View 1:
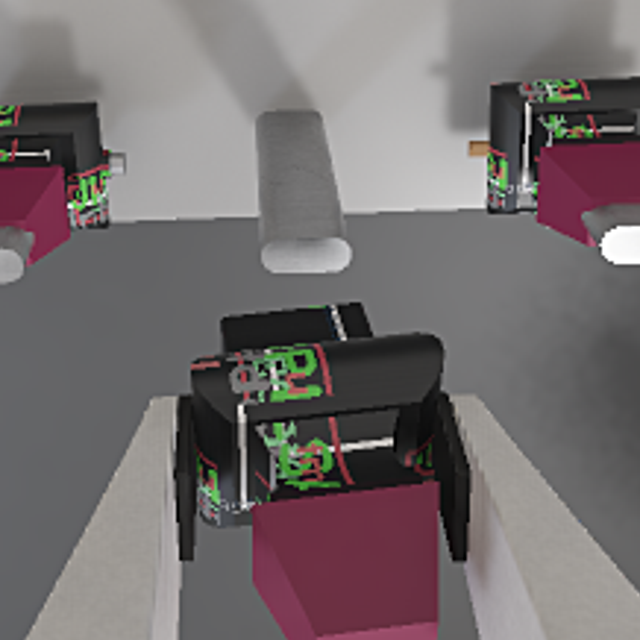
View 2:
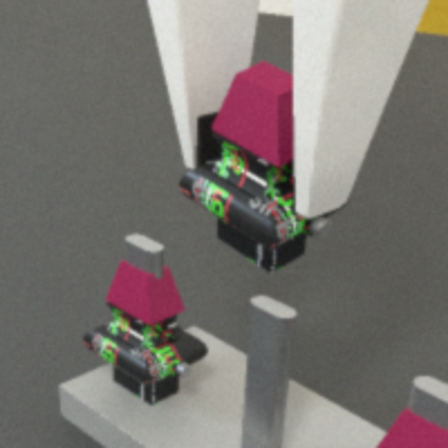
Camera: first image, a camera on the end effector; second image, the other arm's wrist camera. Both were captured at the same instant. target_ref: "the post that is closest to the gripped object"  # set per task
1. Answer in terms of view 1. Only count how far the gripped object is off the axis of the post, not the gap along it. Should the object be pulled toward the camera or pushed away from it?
pulled
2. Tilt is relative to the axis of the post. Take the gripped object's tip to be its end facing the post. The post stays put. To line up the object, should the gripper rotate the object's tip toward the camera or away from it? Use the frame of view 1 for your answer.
Rotate the tip 11° away from the camera.
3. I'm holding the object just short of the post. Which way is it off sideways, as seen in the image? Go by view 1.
Left.
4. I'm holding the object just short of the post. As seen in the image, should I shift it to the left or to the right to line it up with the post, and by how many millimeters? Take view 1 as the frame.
To the right, 4 mm
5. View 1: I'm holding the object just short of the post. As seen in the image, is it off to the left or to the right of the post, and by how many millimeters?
To the left, 4 mm
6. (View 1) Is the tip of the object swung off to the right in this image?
No.
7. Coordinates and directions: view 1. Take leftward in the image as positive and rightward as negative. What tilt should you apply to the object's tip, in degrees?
-7°
